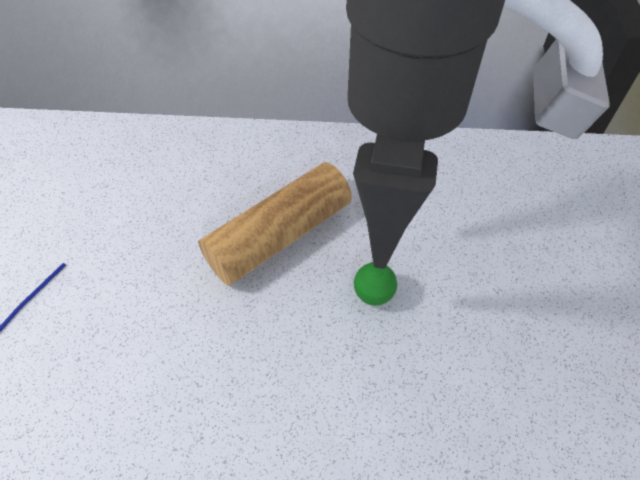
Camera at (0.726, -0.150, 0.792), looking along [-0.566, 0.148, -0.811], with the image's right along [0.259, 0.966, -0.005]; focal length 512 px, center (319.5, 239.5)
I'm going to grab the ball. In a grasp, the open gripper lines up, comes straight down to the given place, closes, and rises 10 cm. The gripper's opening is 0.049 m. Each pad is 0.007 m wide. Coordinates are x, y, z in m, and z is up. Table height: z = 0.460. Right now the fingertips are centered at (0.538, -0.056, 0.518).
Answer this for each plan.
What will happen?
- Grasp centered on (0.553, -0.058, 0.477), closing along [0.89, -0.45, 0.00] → It's held firmly, and lifts cleanly.
